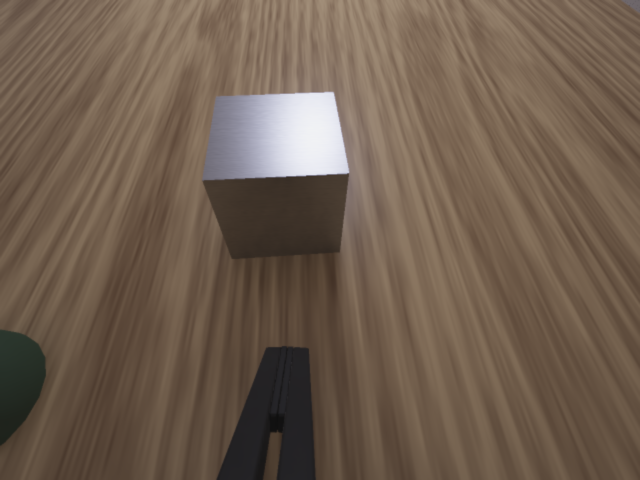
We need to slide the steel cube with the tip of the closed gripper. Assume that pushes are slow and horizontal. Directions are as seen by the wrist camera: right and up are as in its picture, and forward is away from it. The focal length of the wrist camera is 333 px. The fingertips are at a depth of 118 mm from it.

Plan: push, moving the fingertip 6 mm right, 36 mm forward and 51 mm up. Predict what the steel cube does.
It slides, and turns counterclockwise by about 10° (seen from above).

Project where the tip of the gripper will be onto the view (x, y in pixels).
(308, 217)

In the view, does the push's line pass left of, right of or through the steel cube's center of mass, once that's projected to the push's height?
Right of it
